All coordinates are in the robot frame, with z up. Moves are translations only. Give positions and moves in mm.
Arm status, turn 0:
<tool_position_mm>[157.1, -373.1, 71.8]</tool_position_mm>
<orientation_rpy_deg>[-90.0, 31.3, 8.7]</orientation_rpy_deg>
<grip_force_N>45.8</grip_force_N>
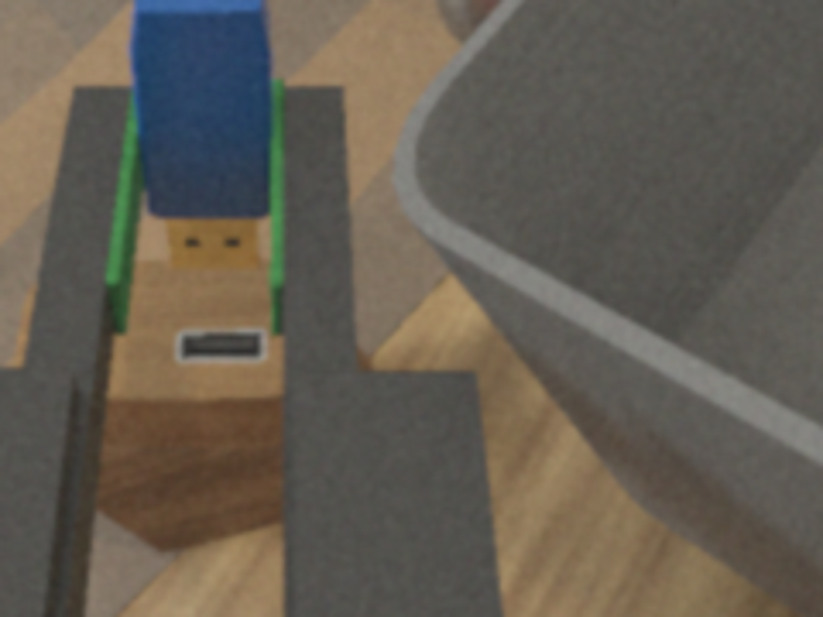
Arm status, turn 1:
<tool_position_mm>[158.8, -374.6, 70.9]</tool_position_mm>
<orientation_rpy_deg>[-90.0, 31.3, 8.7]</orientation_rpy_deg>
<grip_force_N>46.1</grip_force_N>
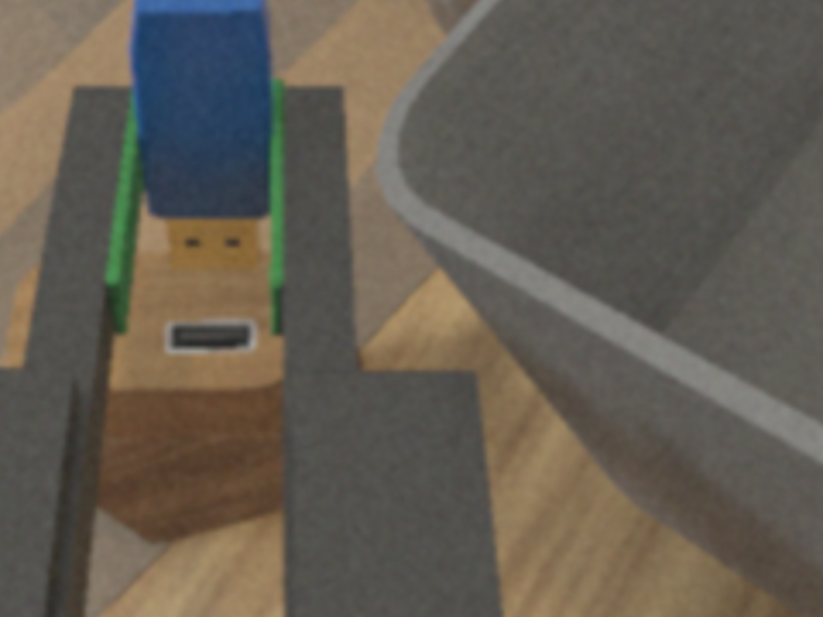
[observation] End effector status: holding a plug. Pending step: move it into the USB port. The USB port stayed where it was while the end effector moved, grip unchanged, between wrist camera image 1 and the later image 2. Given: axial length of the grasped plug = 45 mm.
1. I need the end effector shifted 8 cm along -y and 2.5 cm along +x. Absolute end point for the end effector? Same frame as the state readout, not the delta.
[183.8, -454.6, 70.9]
